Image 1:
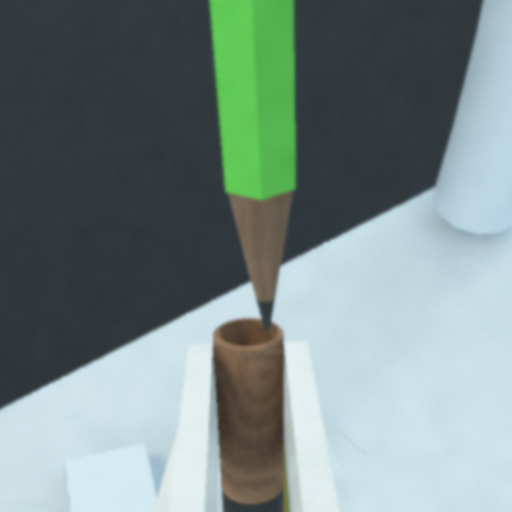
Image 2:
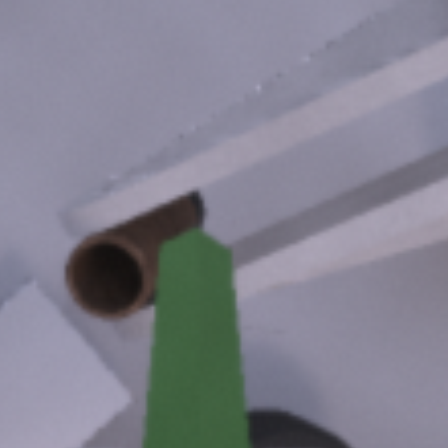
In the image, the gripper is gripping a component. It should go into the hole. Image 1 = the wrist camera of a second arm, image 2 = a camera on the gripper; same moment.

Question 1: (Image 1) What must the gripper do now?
Swing the component's back end 11.6° further from the camera, pivoting on its leading end. Shift the component 3.3 mm to the left and 19.0 mm further from the camera. Then push it straight in.
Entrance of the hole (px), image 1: (248, 332)
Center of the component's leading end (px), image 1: (267, 328)
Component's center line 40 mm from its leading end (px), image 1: (255, 76)
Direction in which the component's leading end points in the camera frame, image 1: [0.02, 0.75, 0.66]
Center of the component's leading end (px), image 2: (194, 230)
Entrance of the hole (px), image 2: (107, 278)
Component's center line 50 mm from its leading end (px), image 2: (194, 311)
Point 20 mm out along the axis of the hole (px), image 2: (74, 315)
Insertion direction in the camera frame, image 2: [0.15, -0.40, 0.90]
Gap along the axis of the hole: 10.2 mm
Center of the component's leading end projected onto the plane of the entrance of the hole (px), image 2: (207, 213)
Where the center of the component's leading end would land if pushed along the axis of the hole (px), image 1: (267, 382)
